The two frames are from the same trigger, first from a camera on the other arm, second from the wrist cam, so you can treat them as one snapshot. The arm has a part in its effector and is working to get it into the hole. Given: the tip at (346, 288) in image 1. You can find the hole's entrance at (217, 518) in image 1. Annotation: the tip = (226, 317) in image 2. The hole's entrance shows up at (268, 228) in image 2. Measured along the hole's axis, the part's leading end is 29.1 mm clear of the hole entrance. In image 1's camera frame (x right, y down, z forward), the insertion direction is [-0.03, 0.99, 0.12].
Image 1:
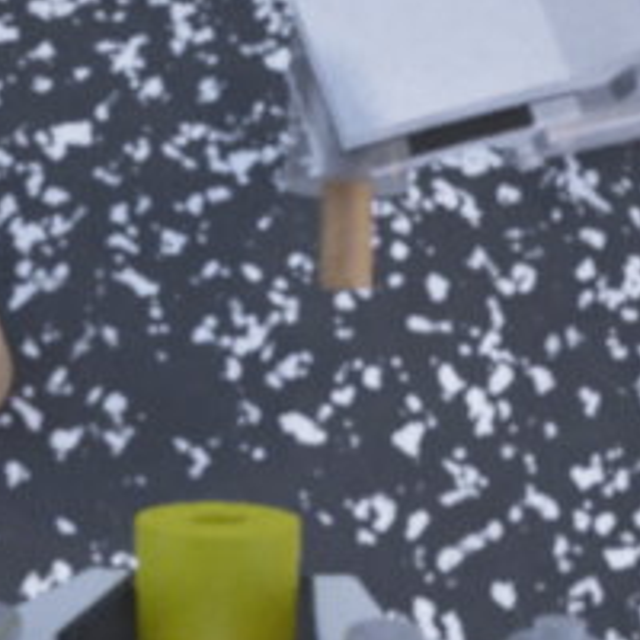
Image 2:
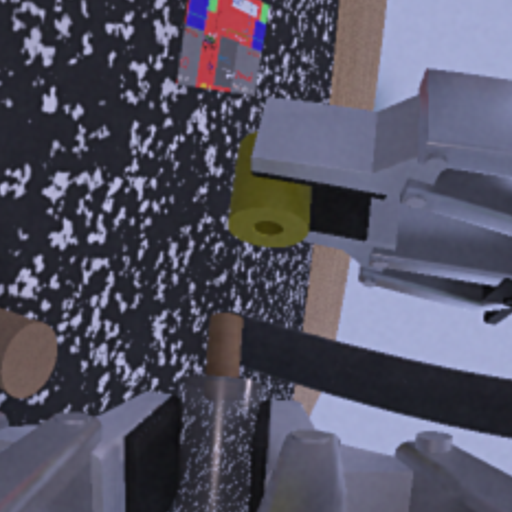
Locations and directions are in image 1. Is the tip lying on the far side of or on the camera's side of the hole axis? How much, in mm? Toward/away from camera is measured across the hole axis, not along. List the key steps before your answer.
Image 1: tip at (346, 288), hole at (217, 518)
Image 2: tip at (226, 317), hole at (268, 228)
Let g be the gap along the axis, d the offset away from image 1's camera, and s the offset to the right in image 1
s ≈ 15.2 mm
In image 1 it looks 29.4 mm out along the axis: 0.98 g + 0.21 d - 0.02 s = 29.4
In image 2 it looks -6.4 mm across the axis (right is positive): -1.0 d - 0.03 s = -6.4
Solving: g = 29.0 mm, d = 5.9 mm
Final answer: far side, 5.9 mm

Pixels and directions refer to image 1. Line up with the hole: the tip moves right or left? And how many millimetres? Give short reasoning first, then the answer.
Tip at (346, 288), hole at (217, 518)
Gap along the axis ≈ 29.1 mm
Pushed straight in, it lands at (338, 512)
Its miss has a component of 120.2 px right
Scale that way ≈ 7.9 px/mm
Offset = 120.2 / 7.9 = 15.2 mm
Final answer: left, 15.2 mm
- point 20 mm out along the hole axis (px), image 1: (221, 354)
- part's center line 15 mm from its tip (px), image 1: (347, 174)
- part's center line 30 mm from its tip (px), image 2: (215, 471)
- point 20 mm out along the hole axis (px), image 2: (260, 304)
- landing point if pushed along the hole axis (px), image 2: (242, 193)
